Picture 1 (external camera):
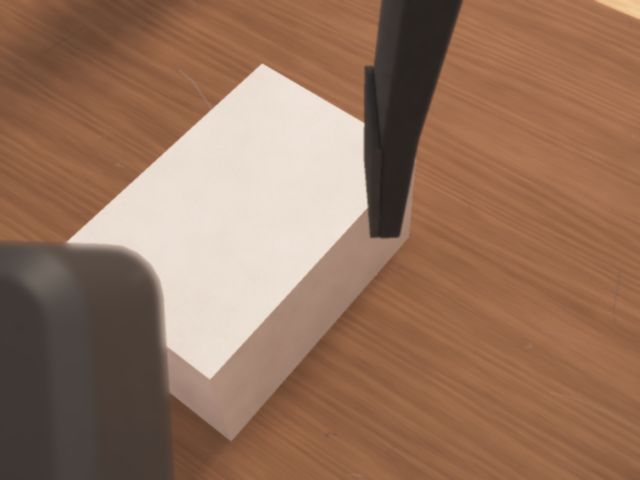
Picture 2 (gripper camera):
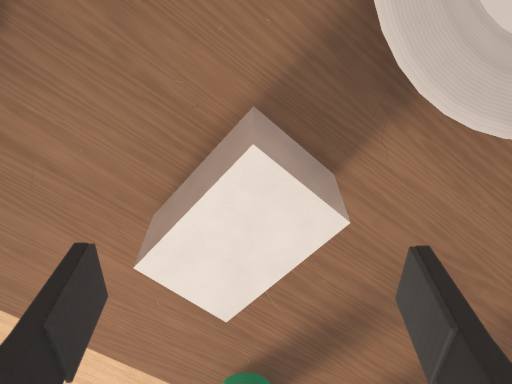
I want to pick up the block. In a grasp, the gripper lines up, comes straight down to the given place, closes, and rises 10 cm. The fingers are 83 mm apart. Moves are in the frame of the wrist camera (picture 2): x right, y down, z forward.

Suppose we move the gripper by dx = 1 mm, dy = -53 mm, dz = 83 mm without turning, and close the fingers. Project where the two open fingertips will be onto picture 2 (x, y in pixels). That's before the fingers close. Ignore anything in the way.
[170, 128] and [341, 130]

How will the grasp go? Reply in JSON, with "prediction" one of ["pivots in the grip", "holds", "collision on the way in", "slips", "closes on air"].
{"prediction": "slips"}

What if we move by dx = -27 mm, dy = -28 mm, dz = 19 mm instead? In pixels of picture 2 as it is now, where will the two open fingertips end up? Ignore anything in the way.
[42, 173] and [297, 176]

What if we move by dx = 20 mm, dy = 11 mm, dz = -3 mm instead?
[171, 311] and [478, 314]

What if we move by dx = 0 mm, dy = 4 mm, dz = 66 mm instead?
[159, 249] and [347, 251]

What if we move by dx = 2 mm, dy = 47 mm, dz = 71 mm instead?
[166, 343] and [349, 344]

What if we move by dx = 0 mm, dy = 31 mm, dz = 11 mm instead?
[115, 367] and [388, 369]

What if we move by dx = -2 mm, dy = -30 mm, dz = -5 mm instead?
[88, 161] and [399, 165]
